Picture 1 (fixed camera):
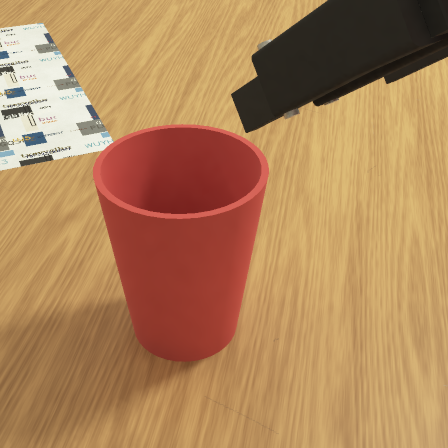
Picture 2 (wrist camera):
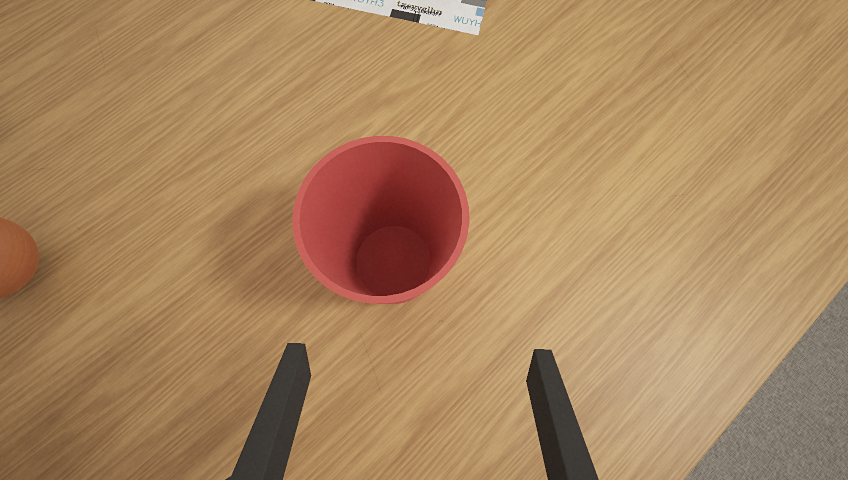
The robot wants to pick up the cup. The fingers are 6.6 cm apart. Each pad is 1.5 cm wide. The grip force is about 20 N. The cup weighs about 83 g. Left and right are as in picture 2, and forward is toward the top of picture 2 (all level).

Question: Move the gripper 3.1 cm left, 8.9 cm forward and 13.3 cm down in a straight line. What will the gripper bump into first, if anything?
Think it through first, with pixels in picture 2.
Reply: Path of the gripper's tip: [419, 363] to [371, 218]
Height above the table: 17.0 cm to 3.7 cm
After 7.3 cm, a finger hits the cup at [317, 277].
Answer: The cup
